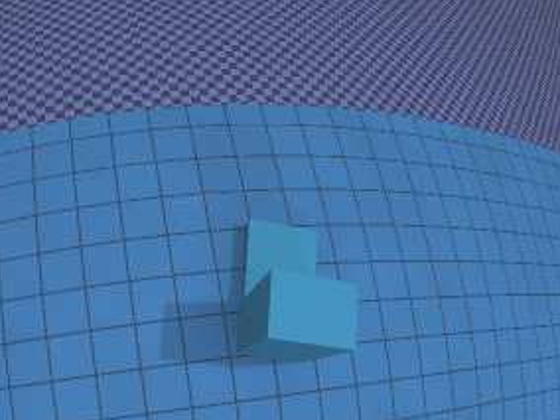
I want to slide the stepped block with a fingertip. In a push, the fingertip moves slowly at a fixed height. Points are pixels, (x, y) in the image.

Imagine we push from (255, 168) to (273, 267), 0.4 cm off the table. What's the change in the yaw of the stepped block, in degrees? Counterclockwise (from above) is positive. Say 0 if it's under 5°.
0
